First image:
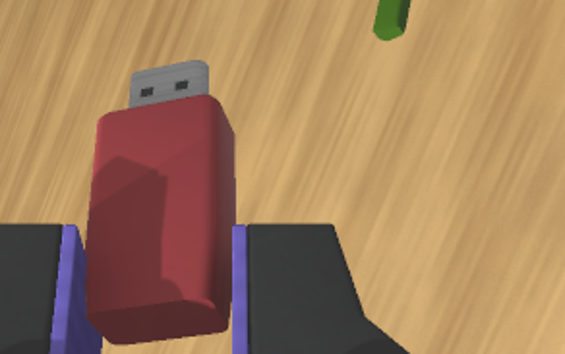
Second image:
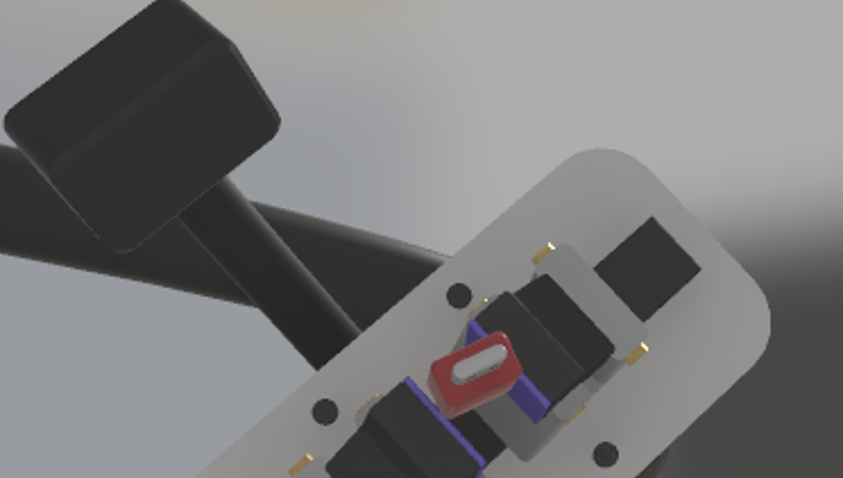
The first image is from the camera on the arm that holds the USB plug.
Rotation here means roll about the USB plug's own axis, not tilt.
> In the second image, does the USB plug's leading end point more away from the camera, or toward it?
toward
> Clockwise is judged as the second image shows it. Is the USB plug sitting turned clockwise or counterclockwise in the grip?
clockwise
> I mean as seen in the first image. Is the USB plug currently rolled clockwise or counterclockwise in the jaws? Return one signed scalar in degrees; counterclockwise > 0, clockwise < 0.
16
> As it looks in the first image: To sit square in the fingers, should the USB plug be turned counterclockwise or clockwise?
clockwise
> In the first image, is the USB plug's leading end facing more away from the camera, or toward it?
away
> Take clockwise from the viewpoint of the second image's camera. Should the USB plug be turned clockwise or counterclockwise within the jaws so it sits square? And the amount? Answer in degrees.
counterclockwise, 16°
